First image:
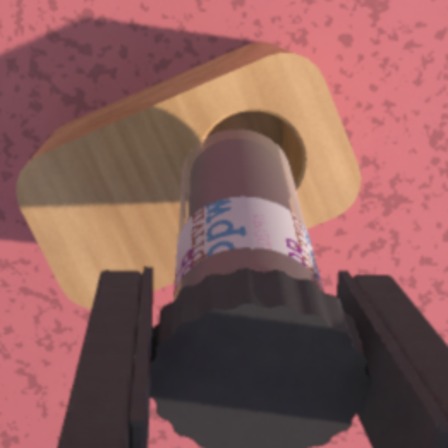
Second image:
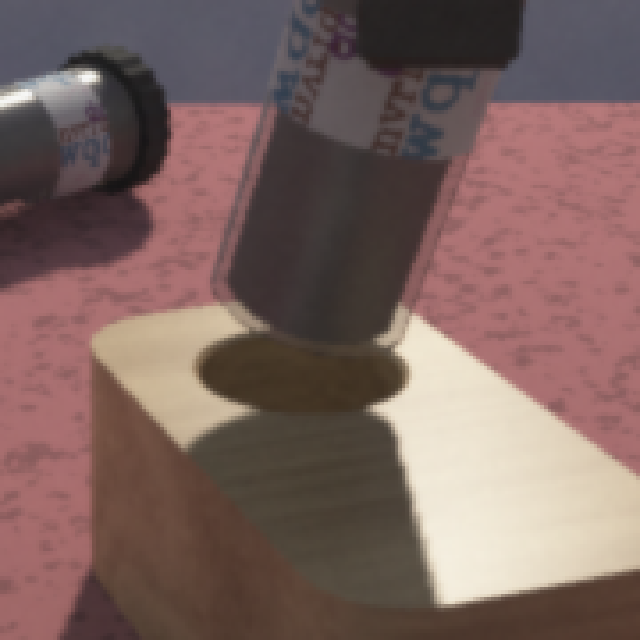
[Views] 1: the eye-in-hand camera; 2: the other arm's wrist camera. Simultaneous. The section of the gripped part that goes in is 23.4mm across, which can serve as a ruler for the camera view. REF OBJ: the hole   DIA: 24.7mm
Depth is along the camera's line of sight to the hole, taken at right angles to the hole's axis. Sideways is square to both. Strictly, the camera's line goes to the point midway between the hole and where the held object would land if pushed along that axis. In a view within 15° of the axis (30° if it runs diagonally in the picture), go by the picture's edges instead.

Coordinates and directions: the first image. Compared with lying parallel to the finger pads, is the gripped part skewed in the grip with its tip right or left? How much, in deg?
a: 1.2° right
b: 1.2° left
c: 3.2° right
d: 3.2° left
c
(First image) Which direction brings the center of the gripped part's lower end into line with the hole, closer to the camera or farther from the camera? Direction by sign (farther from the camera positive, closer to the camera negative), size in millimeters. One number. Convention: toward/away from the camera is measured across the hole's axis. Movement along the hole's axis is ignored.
2
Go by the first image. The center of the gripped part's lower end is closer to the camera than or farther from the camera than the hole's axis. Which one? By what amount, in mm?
closer, 2 mm
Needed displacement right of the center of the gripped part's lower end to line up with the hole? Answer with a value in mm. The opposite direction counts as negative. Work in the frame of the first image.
5
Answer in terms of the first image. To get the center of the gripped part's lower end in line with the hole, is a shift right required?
yes
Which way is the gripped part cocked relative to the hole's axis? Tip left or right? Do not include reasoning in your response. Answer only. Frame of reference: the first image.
right
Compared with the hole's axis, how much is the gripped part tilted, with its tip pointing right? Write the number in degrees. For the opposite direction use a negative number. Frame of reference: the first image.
9.0
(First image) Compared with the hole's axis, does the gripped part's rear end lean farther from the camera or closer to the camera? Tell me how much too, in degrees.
farther, 11.4°
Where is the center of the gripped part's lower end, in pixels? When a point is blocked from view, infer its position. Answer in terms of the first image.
(235, 174)
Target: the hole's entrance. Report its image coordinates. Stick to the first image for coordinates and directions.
(251, 162)
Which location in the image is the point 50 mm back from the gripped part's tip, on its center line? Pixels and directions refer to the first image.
(255, 375)
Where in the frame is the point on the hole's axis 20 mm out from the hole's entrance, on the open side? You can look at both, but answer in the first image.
(266, 191)
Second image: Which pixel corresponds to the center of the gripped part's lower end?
(304, 312)
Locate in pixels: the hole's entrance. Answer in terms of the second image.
(300, 369)
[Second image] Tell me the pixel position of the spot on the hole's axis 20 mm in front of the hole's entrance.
(307, 213)
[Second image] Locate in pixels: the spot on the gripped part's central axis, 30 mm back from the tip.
(383, 74)
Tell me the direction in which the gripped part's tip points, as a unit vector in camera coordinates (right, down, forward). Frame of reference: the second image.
[-0.19, 0.84, 0.50]
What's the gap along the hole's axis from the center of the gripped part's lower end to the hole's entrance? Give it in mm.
9 mm
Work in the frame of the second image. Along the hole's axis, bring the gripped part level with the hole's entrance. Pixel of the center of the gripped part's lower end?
(301, 386)
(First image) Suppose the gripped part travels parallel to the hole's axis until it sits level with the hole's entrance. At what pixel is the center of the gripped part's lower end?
(230, 161)
